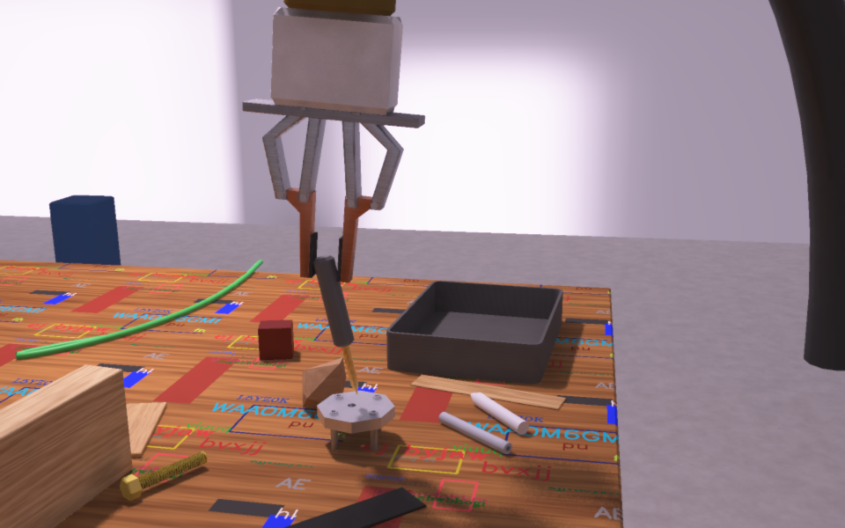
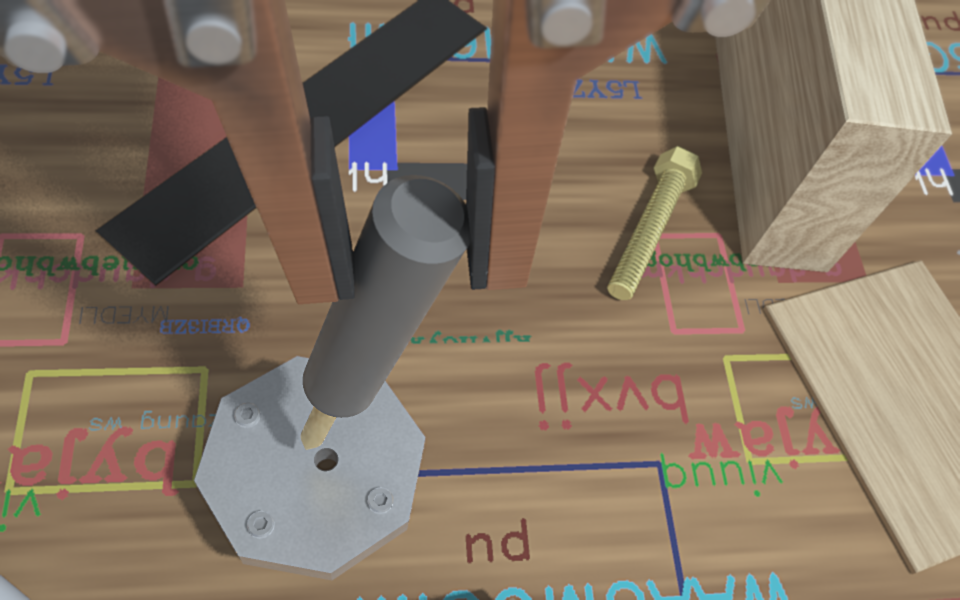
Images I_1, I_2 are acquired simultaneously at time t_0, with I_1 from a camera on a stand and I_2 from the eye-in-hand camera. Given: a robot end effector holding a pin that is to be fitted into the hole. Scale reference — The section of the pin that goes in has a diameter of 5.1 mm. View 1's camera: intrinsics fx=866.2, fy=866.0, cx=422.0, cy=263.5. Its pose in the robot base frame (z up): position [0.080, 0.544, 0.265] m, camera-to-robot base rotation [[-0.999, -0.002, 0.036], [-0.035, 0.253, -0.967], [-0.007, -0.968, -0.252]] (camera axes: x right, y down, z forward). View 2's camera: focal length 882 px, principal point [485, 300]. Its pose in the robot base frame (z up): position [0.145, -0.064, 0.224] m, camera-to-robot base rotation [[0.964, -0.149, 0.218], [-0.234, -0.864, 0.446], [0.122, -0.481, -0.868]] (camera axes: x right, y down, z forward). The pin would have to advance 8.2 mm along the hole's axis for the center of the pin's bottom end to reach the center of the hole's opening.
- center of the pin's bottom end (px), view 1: [357, 394]
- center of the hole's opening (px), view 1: [351, 405]
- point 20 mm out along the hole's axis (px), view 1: [350, 377]
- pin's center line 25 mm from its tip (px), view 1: [348, 359]
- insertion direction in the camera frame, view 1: [0.01, 0.97, 0.25]
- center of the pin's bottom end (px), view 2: [306, 448]
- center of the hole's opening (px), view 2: [326, 459]
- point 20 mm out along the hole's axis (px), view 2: [322, 428]
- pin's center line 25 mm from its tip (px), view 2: [327, 407]
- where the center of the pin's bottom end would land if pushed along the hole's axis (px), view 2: [308, 460]
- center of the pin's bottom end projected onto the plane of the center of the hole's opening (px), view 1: [357, 405]
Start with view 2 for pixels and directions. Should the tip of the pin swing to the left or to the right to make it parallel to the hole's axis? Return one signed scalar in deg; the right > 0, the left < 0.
12
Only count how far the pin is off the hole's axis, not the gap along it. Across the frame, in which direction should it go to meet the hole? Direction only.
right
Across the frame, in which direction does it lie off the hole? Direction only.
left
